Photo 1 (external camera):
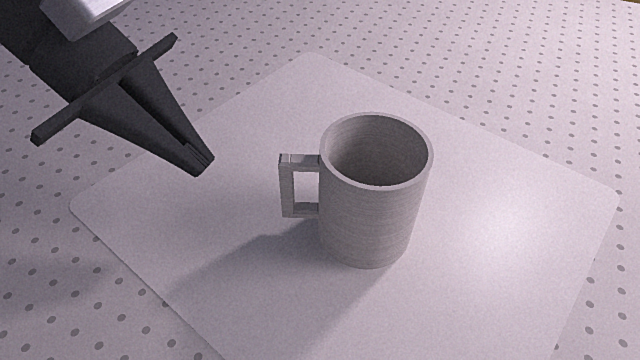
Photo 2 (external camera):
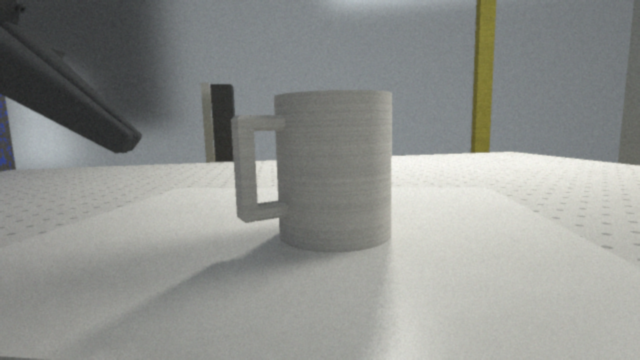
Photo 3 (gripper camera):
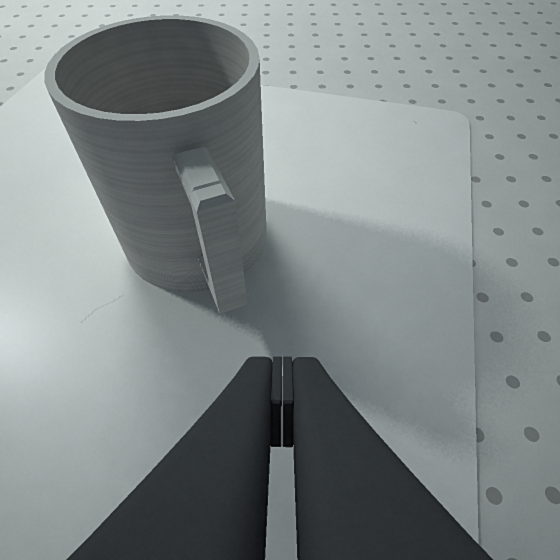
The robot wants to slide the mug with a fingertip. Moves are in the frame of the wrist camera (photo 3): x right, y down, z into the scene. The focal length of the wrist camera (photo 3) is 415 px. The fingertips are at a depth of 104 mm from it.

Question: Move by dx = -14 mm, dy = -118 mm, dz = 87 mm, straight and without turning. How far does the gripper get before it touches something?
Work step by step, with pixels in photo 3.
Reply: Path of the gripper's tip: (282, 375) to (250, 75)
Height above the table: 65 mm to 65 mm
After 51 mm, a finger hits the mug at (236, 215).
Answer: About 51 mm
